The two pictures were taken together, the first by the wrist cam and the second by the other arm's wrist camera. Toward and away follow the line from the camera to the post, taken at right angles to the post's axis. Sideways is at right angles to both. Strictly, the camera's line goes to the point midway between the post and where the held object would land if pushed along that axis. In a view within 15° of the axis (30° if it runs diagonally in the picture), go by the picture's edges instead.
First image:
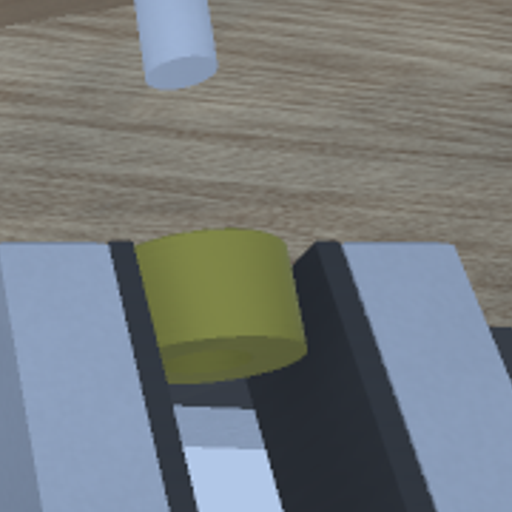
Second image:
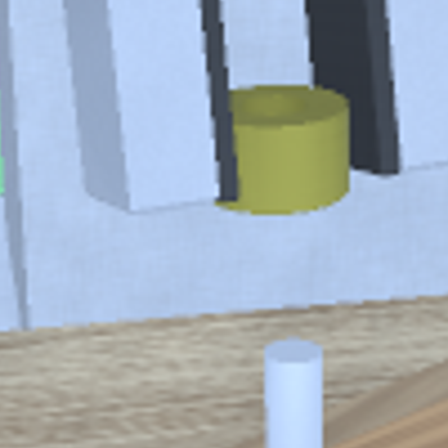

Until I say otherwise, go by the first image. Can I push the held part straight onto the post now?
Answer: Not yet. Move the held part 1.7 mm to the right and 0.9 mm away from the viewer. Then push it straight on.

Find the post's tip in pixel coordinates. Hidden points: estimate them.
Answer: (181, 73)

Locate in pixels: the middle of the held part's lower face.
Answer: (190, 260)

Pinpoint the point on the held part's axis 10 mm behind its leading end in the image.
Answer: (206, 359)

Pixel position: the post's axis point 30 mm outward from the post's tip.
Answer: (224, 355)

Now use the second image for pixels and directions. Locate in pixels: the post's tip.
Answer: (293, 351)

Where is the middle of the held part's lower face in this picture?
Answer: (275, 191)

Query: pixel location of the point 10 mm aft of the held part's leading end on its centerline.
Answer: (273, 107)

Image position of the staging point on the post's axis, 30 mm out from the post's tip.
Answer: (290, 110)

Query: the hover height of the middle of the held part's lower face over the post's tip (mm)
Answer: 20.5 mm

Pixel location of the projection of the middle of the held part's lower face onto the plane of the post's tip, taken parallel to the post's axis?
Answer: (278, 353)

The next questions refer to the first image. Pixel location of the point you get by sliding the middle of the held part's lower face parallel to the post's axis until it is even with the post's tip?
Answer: (163, 73)
